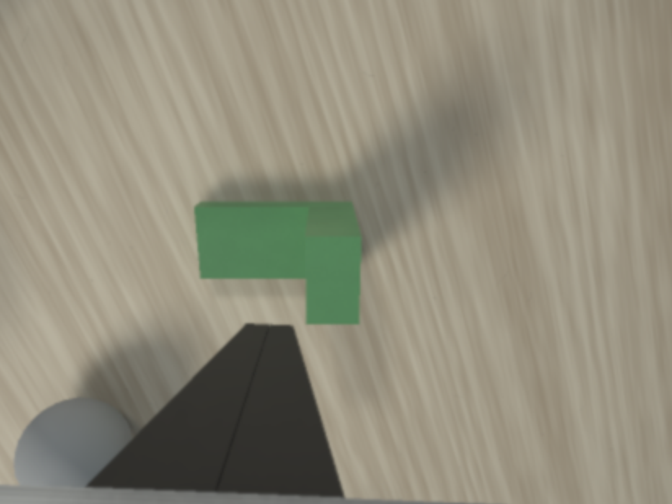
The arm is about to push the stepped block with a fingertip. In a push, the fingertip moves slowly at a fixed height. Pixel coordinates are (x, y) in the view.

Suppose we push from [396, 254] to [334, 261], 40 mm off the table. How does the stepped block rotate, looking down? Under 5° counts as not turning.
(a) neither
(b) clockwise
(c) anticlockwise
a
